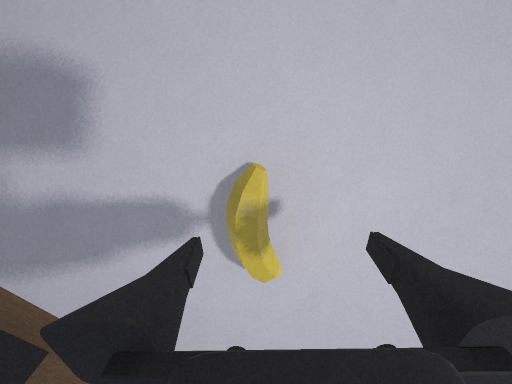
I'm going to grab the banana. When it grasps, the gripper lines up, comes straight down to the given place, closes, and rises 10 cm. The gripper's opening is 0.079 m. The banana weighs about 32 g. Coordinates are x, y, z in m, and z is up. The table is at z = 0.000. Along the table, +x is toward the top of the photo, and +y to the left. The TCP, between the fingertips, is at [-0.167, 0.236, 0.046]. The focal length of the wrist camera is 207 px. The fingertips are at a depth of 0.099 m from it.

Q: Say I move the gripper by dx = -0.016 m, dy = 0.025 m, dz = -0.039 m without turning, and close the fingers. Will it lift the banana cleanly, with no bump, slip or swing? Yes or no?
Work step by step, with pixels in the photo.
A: Open fingertips: [182, 223] and [298, 220]
Their height above the table: 0.006 m
Way in: clear.
The fingers overlap it by 0.017 m from their tips.
Width at the pads: 0.027 m
Once gripped, the pads press on it head-on.
Weight: about 32 g
Center of mass: [253, 235], 0.011 m horizontally from the middle of where it's gripped
The pads can hold that.
Answer: Yes
